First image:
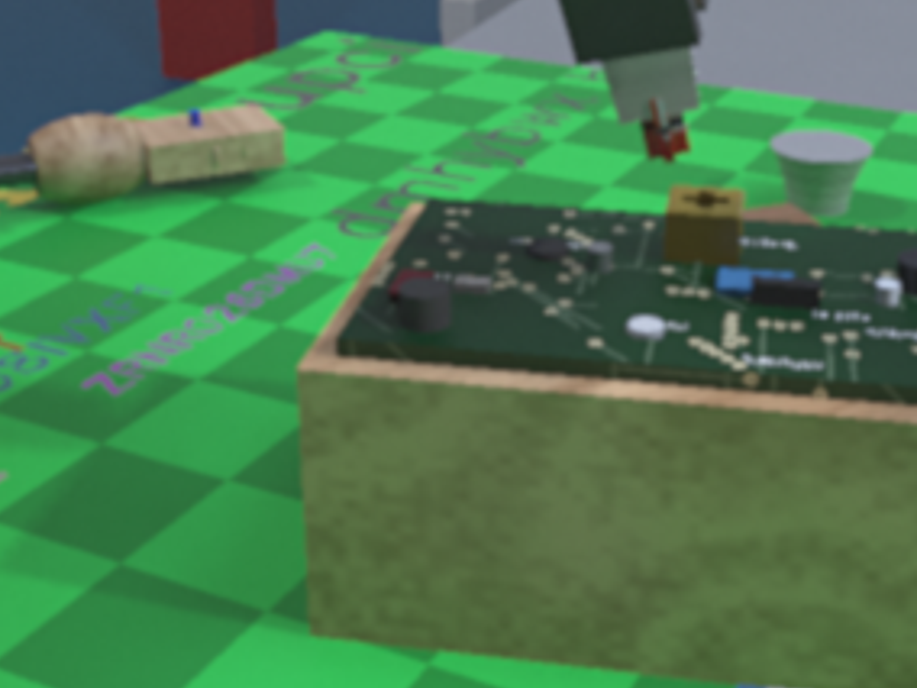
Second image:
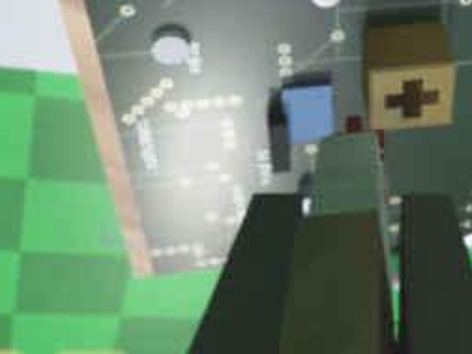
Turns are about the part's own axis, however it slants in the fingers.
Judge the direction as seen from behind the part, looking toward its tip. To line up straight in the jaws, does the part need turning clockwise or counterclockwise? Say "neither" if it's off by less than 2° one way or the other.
clockwise
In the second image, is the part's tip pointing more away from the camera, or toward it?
away
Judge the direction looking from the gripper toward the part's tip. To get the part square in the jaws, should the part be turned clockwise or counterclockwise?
clockwise
